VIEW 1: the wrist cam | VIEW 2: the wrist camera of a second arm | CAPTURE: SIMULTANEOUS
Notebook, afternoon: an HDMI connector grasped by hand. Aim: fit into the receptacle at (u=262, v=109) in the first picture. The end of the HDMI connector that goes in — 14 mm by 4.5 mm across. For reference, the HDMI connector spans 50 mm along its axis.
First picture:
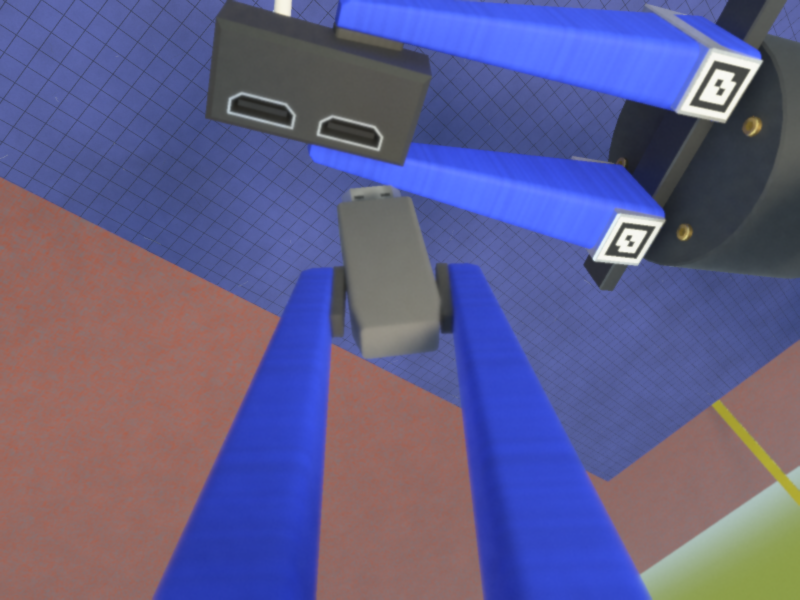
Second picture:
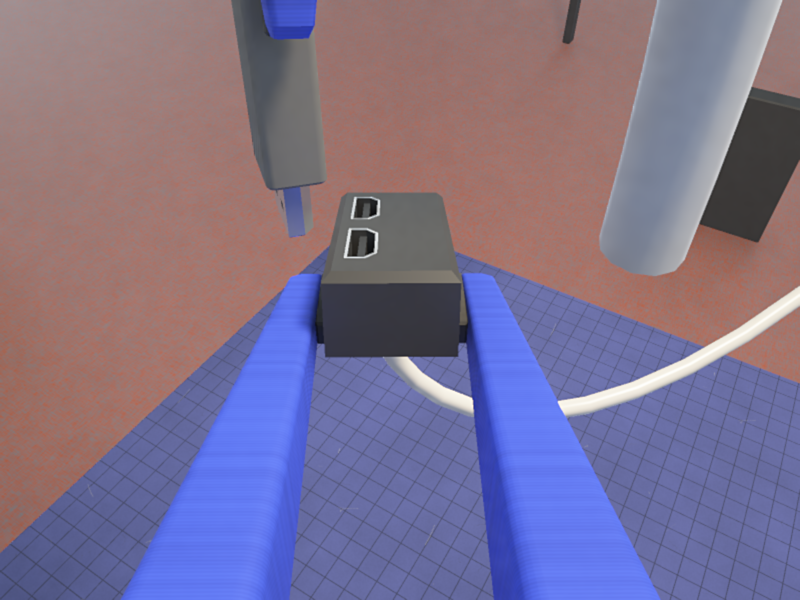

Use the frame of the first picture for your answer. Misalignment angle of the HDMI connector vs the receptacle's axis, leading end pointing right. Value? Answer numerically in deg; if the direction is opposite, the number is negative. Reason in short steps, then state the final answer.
Leading end at (370, 194)
30 mm back along its center line: (386, 272)
If it were straight, that would be at (369, 266)
The difference has a component of 18.5 px right
At about 4.82 px/mm, that's 18.5 / 4.82 = 3.8 mm
Its back end leans asin(3.8 / 30) = 7° that way, so its leading end points left
Final answer: -7
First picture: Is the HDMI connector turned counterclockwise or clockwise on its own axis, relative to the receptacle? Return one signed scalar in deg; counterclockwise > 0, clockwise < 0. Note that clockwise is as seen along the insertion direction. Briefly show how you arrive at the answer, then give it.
Across its leading end, its midline runs from (341, 197) to (399, 191)
Matched to the receptacle, that would run from (342, 189) to (398, 198)
So it's rolled about 17° counterclockwise
Final answer: 17
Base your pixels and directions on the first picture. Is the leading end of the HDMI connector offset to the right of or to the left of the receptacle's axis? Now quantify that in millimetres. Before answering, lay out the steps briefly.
Leading end at (370, 194), receptacle at (262, 109)
Gap along the axis ≈ 7.5 mm
Pushed straight in, it lands at (370, 179)
Its miss has a component of 118.1 px right
Scale that way ≈ 4.22 px/mm
Offset = 118.1 / 4.22 = 28.0 mm
Final answer: Right, 28.0 mm
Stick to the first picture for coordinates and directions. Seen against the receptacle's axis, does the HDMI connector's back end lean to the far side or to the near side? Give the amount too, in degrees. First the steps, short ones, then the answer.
Leading end at (370, 194)
30 mm back along its center line: (386, 272)
If it were straight, that would be at (369, 266)
The difference has a component of 3.8 px to the far side
At about 3.98 px/mm, that's 3.8 / 3.98 = 1.0 mm
Its back end leans asin(1.0 / 30) = 2° that way, so its leading end points to the near side
Final answer: Far side, 2°
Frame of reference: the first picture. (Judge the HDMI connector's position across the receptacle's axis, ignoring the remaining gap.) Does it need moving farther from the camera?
No.
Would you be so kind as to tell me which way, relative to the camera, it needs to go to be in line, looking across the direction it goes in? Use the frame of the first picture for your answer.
Toward the camera
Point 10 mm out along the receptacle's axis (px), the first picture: (256, 127)
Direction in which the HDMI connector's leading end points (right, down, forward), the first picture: [-0.14, -0.66, 0.74]
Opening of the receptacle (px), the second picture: (366, 207)
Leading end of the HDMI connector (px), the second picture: (295, 218)
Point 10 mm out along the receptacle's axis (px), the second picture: (365, 161)
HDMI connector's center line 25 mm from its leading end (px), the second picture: (277, 68)
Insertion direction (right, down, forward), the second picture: [0.00, 0.90, 0.44]
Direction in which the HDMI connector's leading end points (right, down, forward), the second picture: [0.02, 0.84, 0.55]
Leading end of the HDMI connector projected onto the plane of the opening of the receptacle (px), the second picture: (298, 258)
